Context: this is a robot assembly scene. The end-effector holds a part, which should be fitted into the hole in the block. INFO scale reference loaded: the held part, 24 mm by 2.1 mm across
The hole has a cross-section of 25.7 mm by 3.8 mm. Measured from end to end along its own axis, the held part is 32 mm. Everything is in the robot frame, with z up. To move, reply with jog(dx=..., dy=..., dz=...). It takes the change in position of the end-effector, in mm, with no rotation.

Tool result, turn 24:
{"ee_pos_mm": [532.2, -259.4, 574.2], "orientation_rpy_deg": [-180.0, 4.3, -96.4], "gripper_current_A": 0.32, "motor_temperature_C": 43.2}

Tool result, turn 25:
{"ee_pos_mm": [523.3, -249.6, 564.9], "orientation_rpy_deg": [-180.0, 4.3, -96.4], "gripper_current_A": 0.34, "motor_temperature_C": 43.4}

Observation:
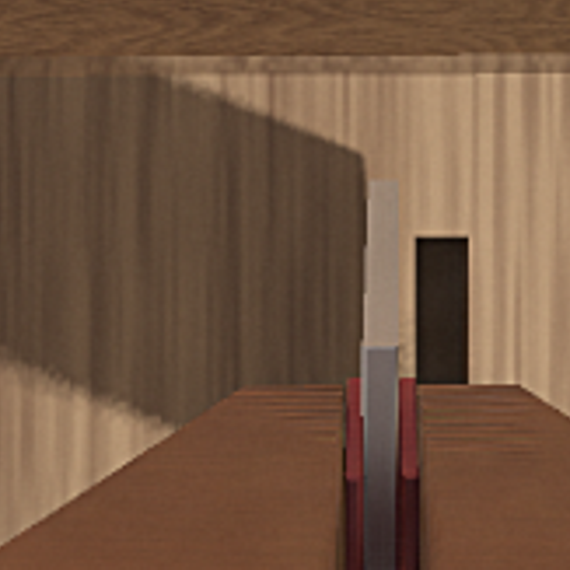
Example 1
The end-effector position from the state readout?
[523.3, -249.6, 564.9]

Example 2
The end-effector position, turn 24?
[532.2, -259.4, 574.2]
